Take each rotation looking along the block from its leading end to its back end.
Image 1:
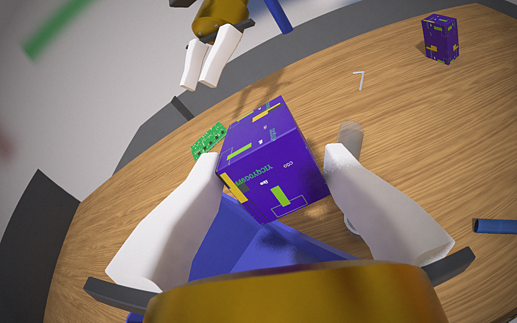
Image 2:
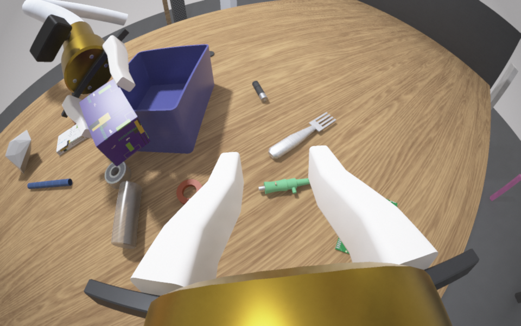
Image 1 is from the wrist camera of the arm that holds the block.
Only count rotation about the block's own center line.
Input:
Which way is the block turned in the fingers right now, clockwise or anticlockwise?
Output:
Clockwise
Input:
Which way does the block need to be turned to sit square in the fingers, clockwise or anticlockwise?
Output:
Anticlockwise
